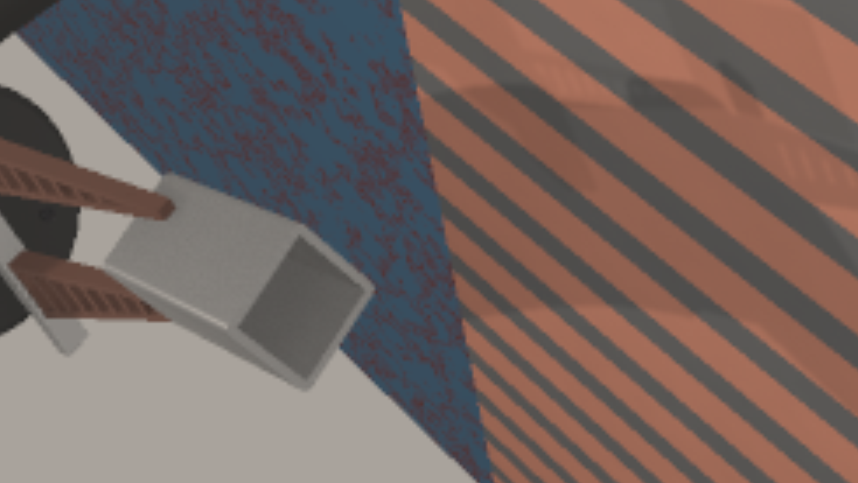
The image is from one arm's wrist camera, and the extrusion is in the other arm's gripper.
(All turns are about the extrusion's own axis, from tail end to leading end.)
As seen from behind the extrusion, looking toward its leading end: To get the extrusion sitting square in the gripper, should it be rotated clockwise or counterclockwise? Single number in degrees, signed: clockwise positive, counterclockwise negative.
-15.6
